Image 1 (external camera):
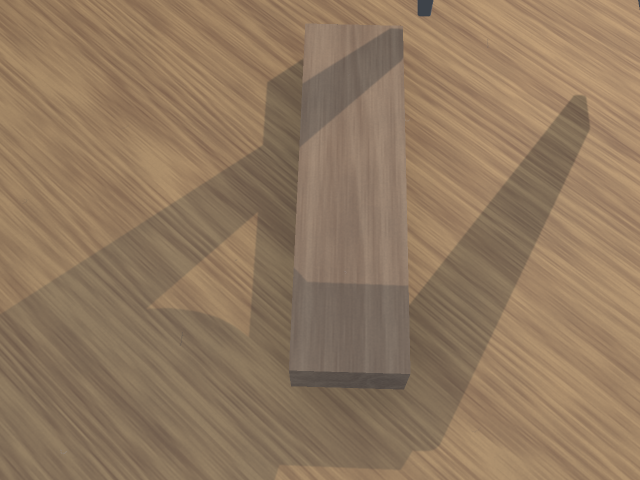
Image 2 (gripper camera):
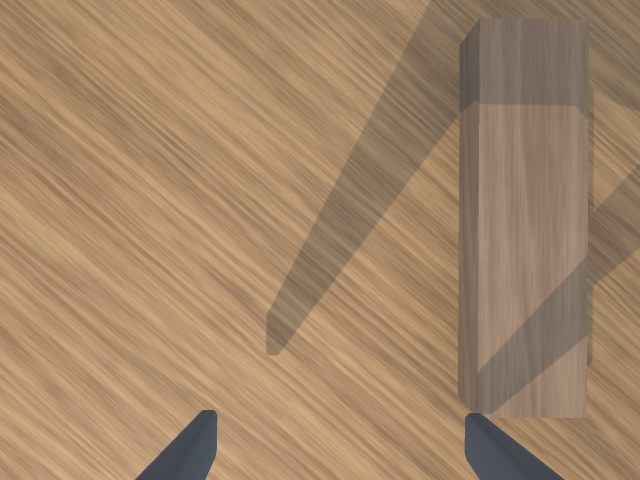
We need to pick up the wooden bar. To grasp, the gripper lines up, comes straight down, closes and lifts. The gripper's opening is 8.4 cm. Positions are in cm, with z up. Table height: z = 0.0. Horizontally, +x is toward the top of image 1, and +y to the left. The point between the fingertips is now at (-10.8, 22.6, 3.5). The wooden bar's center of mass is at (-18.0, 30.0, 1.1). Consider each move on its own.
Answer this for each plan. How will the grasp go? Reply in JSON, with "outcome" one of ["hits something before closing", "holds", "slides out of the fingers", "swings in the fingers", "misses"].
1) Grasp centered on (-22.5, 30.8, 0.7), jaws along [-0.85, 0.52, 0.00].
{"outcome": "hits something before closing"}
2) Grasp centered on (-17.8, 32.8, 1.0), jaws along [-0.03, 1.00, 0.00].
{"outcome": "hits something before closing"}
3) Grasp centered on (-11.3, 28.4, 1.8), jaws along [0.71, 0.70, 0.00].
{"outcome": "slides out of the fingers"}
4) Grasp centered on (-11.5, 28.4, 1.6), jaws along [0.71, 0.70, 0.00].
{"outcome": "slides out of the fingers"}
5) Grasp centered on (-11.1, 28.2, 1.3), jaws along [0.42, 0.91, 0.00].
{"outcome": "slides out of the fingers"}
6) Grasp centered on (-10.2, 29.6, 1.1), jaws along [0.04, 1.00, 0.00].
{"outcome": "holds"}
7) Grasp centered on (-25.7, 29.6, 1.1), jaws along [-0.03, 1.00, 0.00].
{"outcome": "holds"}
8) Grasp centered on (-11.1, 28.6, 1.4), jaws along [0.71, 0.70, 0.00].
{"outcome": "slides out of the fingers"}
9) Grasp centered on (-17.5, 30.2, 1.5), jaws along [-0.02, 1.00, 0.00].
{"outcome": "holds"}
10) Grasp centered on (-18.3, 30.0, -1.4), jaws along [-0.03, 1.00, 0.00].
{"outcome": "hits something before closing"}
